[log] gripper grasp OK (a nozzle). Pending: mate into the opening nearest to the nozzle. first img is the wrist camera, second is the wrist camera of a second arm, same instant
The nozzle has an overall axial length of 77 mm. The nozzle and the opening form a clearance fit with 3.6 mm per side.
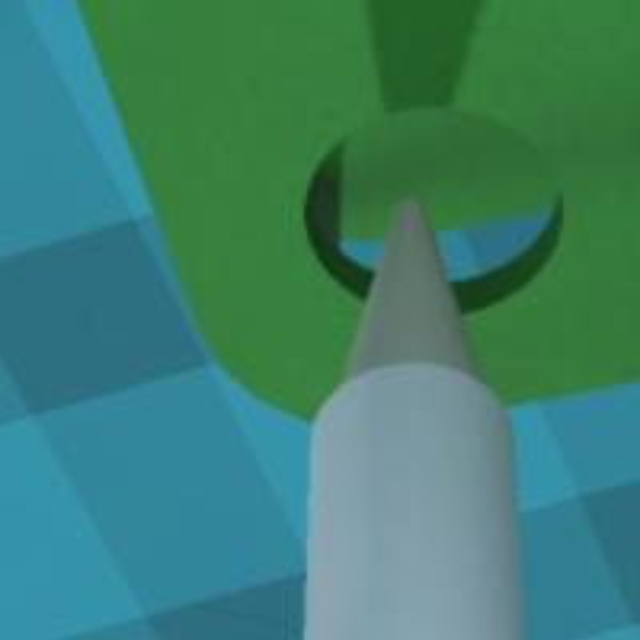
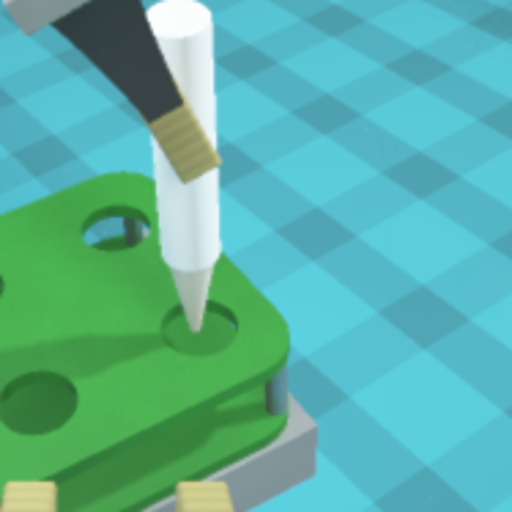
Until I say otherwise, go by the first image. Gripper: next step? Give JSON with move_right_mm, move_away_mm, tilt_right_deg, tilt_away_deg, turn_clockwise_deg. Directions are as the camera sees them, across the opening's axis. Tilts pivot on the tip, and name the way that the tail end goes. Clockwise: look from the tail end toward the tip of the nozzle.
{"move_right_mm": 1.5, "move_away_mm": 1.3, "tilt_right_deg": 0, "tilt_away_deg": 0, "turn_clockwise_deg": 0}
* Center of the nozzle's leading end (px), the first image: (410, 212)
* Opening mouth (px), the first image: (433, 214)
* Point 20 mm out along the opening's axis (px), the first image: (438, 412)
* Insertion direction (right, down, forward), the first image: [0.00, -0.52, 0.85]
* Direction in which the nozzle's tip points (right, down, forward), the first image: [0.00, -0.53, 0.85]
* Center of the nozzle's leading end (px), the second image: (195, 328)
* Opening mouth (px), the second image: (199, 327)
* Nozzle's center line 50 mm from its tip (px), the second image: (184, 142)
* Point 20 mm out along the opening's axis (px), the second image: (195, 259)
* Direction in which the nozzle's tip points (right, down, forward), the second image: [0.10, 0.77, 0.63]
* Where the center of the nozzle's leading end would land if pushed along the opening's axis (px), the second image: (195, 333)
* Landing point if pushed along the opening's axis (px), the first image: (410, 198)
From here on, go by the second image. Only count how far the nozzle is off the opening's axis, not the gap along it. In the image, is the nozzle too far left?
Yes
